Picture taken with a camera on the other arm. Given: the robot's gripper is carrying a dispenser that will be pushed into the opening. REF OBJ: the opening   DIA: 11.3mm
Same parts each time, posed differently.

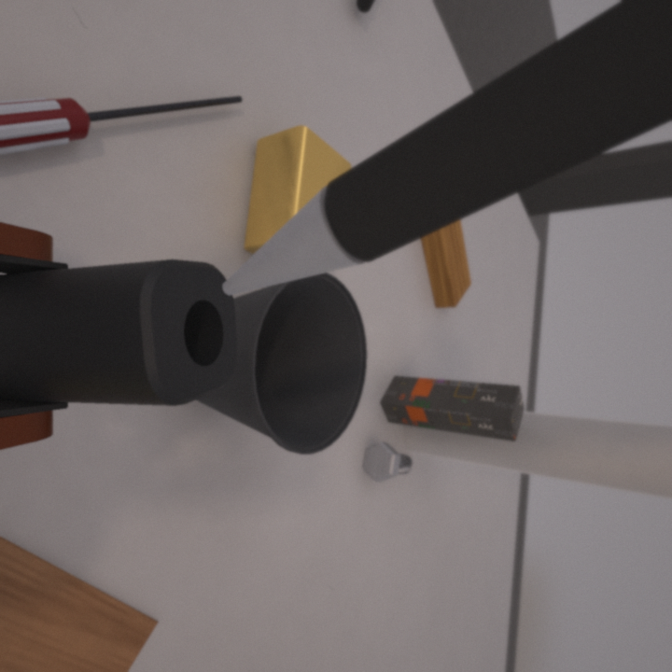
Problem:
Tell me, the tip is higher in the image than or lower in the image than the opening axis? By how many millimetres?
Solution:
6.9 mm higher
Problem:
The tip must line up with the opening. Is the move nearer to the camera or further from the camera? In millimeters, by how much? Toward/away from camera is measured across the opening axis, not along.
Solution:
4.9 mm further
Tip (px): (227,288)

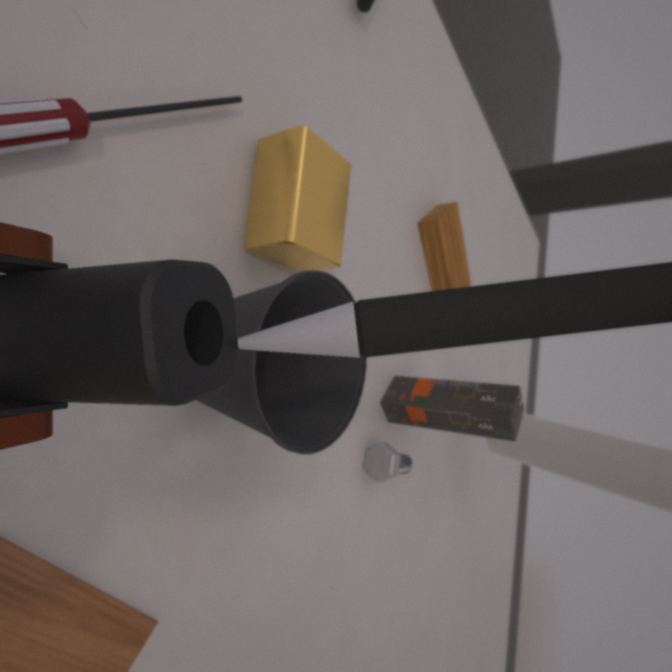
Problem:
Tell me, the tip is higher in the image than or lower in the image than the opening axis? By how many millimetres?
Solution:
2.0 mm lower
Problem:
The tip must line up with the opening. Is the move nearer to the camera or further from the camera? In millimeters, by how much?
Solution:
10.0 mm nearer
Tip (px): (239,343)
